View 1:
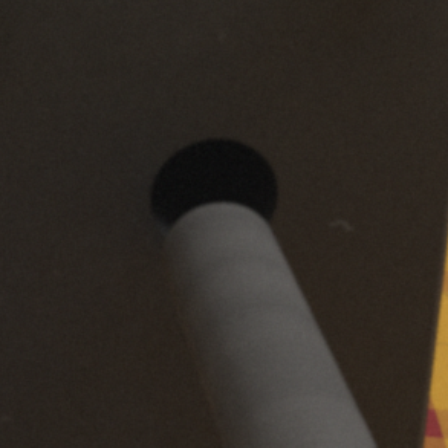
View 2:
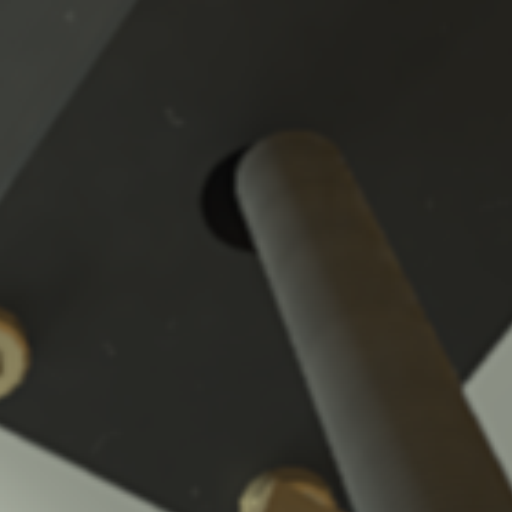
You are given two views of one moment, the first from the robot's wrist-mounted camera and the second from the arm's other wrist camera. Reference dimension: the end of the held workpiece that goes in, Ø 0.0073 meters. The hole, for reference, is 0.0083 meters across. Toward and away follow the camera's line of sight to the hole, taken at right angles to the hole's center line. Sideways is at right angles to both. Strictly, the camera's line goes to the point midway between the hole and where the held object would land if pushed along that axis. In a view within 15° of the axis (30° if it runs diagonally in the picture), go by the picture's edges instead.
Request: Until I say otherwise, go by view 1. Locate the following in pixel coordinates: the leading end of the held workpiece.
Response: (218, 254)
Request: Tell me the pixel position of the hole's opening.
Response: (214, 196)
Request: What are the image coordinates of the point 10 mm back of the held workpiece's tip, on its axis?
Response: (254, 342)
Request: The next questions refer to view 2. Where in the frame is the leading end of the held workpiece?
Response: (292, 180)
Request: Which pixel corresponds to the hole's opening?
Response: (260, 199)
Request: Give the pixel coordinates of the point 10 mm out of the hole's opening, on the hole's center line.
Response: (292, 282)
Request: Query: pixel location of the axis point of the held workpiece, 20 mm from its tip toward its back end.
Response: (373, 364)
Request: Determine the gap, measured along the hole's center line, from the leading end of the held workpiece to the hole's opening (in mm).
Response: 2 mm
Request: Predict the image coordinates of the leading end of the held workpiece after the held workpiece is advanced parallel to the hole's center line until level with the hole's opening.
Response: (285, 165)
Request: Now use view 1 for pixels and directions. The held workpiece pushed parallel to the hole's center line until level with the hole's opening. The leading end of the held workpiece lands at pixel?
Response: (211, 238)
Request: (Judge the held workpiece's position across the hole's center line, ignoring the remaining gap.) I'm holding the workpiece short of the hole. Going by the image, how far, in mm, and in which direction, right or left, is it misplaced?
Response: 1 mm, left
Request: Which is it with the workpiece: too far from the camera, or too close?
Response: Too far from the camera, 3 mm.
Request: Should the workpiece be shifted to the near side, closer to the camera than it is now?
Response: Yes
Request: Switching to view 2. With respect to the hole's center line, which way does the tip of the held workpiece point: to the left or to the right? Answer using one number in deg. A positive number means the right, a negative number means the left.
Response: 0
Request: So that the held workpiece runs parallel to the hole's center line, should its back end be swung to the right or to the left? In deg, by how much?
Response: 0°
